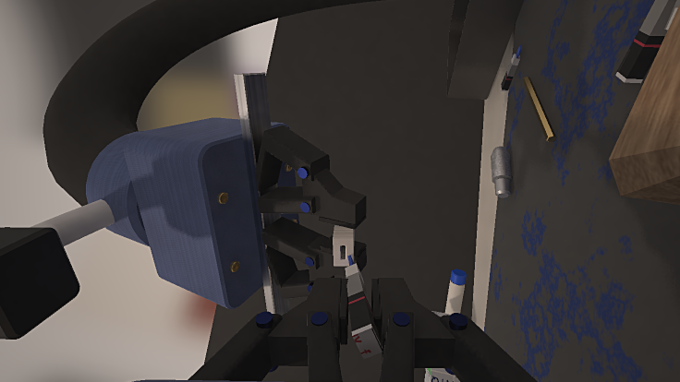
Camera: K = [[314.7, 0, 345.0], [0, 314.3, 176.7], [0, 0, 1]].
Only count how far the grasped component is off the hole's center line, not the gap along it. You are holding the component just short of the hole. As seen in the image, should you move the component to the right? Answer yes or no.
No
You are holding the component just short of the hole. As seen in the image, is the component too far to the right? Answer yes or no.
Yes
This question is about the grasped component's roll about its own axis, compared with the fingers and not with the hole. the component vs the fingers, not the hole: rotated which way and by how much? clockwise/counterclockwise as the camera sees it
counterclockwise, 21°
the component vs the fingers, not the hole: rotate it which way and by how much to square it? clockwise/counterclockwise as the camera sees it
clockwise, 21°
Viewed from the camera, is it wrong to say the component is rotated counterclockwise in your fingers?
No
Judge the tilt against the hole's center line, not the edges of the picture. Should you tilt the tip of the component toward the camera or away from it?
toward
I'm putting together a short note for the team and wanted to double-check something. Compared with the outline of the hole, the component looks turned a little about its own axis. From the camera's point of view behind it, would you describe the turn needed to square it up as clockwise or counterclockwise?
Clockwise
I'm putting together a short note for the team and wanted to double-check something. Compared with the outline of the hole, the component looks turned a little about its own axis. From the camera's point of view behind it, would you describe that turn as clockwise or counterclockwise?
Counterclockwise
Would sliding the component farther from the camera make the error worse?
Yes
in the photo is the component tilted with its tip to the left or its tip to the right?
left
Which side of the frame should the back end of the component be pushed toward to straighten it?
Left
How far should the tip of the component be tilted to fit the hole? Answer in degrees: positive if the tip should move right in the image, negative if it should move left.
+6°
